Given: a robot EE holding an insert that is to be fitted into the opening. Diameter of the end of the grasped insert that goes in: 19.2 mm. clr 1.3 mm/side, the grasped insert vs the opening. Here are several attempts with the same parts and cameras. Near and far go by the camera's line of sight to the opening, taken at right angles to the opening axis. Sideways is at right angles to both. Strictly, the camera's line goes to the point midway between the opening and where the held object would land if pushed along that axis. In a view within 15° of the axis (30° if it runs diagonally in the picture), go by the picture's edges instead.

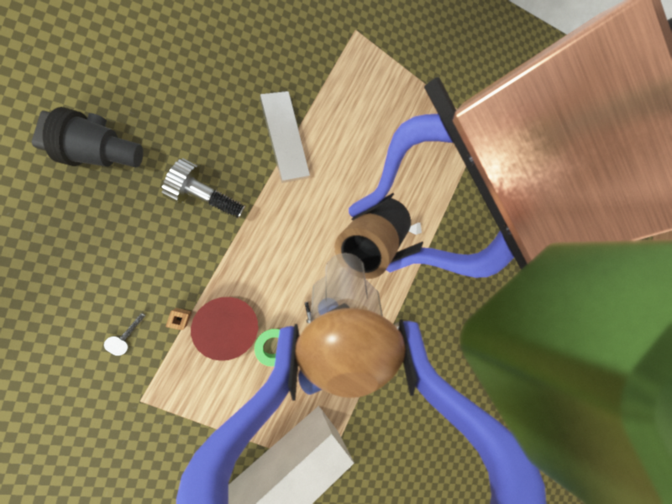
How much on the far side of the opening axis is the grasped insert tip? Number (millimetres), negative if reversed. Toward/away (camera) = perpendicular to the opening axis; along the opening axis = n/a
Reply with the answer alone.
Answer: 1.4
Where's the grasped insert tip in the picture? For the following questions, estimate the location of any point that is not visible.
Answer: (344, 267)
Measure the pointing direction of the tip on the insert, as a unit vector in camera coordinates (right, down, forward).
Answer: [-0.02, -0.63, 0.77]

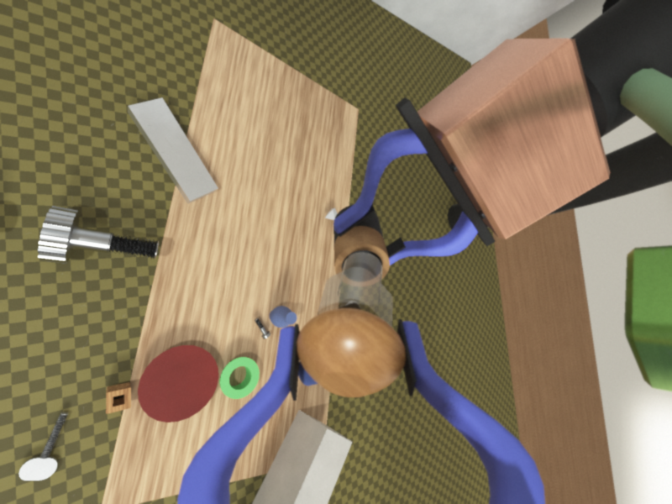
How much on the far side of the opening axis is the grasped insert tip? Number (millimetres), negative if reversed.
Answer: -13.6
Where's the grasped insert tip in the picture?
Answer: (363, 266)
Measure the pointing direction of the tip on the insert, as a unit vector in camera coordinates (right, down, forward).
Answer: [0.17, -0.65, 0.74]

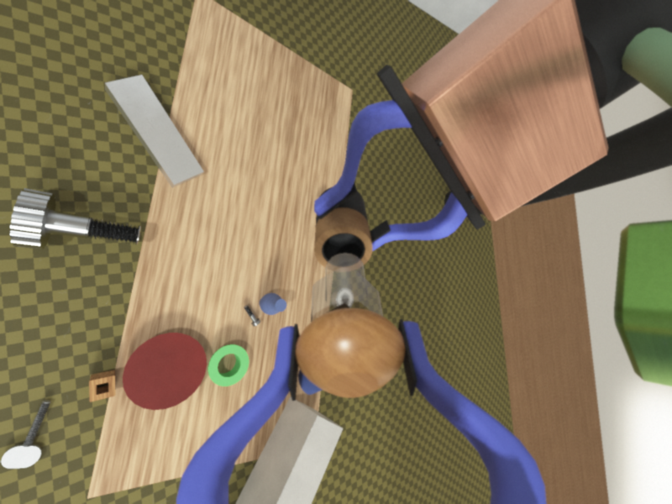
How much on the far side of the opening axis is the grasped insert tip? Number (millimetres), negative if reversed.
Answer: 0.0
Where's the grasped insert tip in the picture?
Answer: (344, 267)
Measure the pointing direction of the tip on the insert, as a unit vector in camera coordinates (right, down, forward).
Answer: [-0.02, -0.63, 0.77]

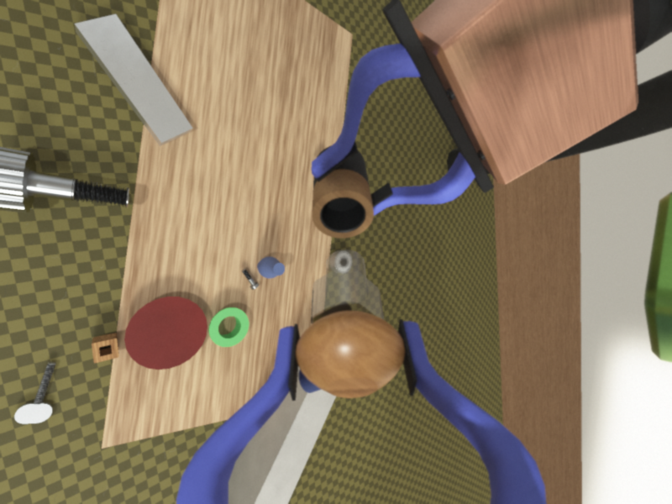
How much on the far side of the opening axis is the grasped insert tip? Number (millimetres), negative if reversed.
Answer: 13.6
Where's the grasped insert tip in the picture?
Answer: (345, 262)
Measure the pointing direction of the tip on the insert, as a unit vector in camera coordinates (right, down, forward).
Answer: [-0.02, -0.70, 0.72]

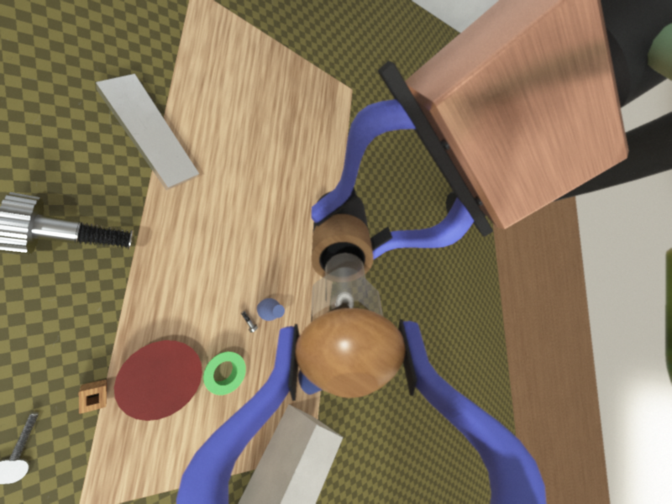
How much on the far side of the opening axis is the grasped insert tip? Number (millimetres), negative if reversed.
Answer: 2.7
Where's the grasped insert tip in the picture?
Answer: (344, 267)
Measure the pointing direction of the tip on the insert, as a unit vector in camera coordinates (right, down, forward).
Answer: [-0.02, -0.63, 0.77]

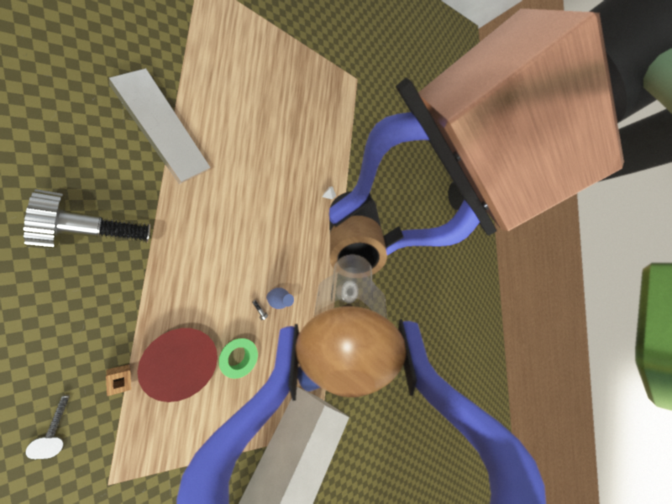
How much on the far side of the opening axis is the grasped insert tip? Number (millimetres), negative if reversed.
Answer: -5.5
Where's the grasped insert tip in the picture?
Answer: (352, 269)
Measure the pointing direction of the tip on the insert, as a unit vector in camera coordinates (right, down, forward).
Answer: [0.06, -0.61, 0.79]

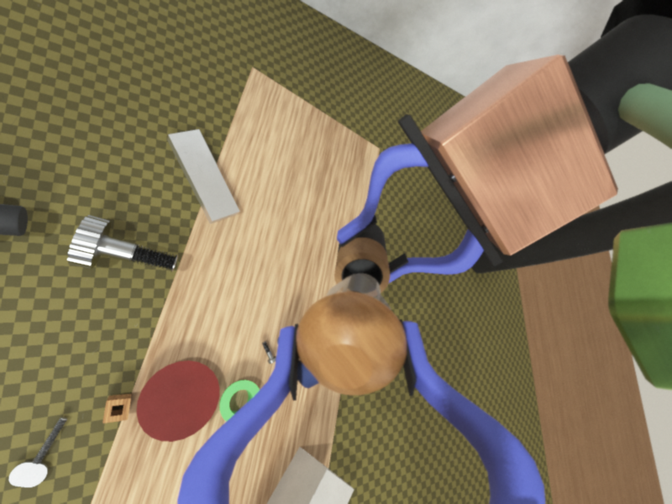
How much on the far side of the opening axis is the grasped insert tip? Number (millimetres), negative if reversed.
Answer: -1.0
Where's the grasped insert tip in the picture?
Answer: (362, 289)
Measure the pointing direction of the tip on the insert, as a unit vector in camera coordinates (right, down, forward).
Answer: [0.17, -0.31, 0.94]

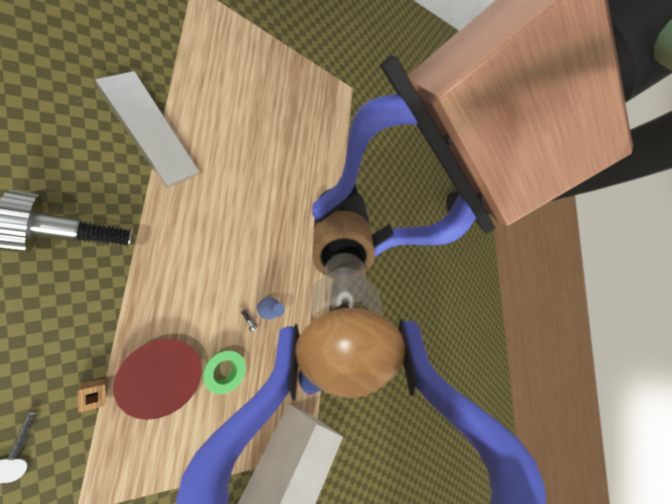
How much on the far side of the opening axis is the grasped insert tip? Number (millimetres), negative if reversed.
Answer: 4.8
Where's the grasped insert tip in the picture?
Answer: (344, 267)
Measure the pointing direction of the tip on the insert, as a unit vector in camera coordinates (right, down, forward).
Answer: [-0.02, -0.63, 0.77]
